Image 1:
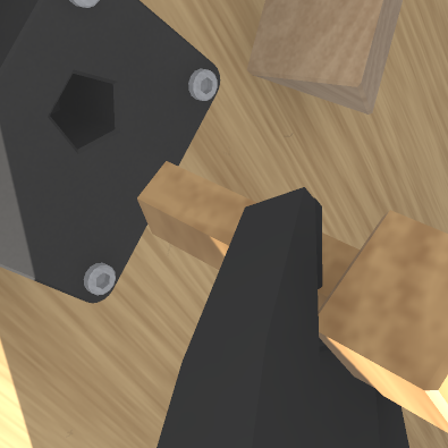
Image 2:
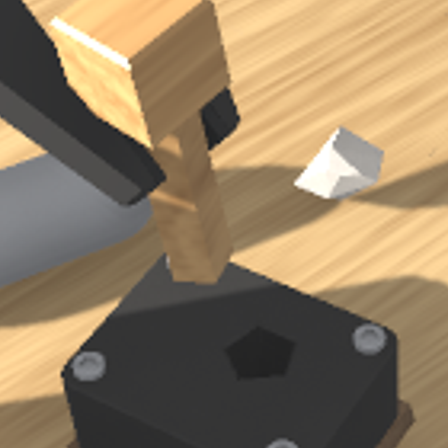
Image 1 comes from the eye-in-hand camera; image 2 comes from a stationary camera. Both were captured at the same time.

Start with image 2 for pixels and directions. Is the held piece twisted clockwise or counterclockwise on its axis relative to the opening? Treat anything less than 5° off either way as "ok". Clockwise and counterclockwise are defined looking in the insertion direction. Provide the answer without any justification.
Clockwise
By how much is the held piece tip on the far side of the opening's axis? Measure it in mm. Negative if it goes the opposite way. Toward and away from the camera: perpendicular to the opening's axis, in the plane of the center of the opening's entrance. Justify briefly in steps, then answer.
Image 2: tip at (199, 260), opening at (260, 352)
Image 1: tip at (167, 196), opening at (88, 111)
Let g be the gap along the axis, d the offset away from image 2's camera, and s the offset to the right in image 2
s ≈ -9.6 mm
In image 2 it looks 18.6 mm out along the axis: 0.64 g + 0.76 d + 0.02 s = 18.6
In image 1 it looks 16.5 mm out along the axis: 0.55 g - 0.76 d - 0.36 s = 16.5
Solving: g = 26.8 mm, d = 2.2 mm
Final answer: +2.2
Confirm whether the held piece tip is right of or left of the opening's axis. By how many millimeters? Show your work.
Tip at (199, 260), opening at (260, 352)
Gap along the axis ≈ 26.7 mm
Pushed straight in, it lands at (212, 350)
Its miss has a component of 47.5 px left
Scale that way ≈ 4.94 px/mm
Offset = 47.5 / 4.94 = 9.6 mm
Final answer: Left, 9.6 mm
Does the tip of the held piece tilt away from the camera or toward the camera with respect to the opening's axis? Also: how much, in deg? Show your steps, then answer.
If it were straight, the held piece would be seen about 44° from end-on
It's seen about 41° from end-on
Its rear end leans 44 - 41 = 3° toward the camera, so its tip points away from the camera
Final answer: Away, 3°
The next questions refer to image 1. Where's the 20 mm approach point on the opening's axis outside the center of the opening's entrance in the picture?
(151, 132)
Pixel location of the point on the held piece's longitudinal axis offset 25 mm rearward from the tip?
(271, 248)
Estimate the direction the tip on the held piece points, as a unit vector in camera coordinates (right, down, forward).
[-0.74, -0.36, 0.56]
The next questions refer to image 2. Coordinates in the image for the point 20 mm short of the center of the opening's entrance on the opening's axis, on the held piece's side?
(253, 285)
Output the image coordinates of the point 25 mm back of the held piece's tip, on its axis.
(175, 171)
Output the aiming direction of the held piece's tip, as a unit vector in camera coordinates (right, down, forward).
[0.10, 0.62, 0.77]
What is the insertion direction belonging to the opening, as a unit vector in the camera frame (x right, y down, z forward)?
[0.03, 0.67, 0.74]
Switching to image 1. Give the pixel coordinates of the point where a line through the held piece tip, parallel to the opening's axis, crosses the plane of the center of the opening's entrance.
(83, 162)
